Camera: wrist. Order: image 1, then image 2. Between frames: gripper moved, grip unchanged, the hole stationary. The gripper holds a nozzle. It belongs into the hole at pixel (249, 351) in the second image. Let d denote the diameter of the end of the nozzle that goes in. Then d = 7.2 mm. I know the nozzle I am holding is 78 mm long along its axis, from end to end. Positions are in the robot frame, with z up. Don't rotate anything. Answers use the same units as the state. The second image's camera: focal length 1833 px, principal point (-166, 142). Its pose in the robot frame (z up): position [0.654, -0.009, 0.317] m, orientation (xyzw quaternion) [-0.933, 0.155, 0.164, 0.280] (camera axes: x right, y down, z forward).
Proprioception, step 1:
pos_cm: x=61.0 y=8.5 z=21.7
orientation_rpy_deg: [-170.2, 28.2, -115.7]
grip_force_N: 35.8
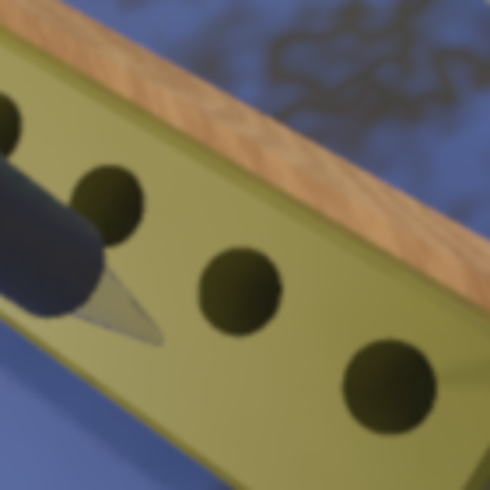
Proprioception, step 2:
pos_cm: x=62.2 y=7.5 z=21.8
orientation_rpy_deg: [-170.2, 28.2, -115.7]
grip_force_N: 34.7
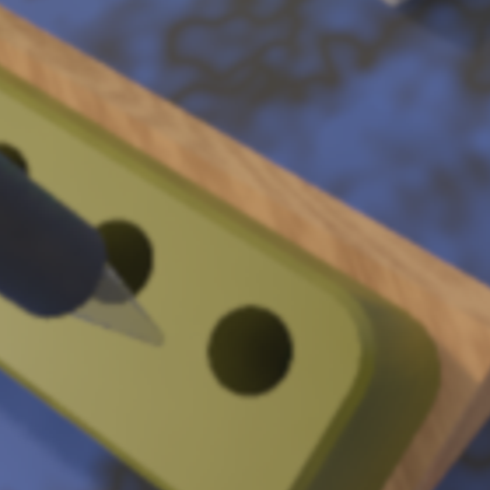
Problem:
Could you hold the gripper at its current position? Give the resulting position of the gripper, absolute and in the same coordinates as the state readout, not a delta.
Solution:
x=62.2 y=7.5 z=21.8
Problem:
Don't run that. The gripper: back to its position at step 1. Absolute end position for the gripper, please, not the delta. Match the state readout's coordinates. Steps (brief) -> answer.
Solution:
Now at x=62.2 y=7.5 z=21.8
Move by x=-1.2 y=1.0 z=-0.1
x: 62.2 - 1.2 = 61.0
y: 7.5 + 1.0 = 8.5
z: 21.8 - 0.1 = 21.7
Answer: x=61.0 y=8.5 z=21.7
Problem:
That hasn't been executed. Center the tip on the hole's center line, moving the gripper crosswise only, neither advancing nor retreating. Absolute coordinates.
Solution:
x=62.3 y=7.5 z=21.8
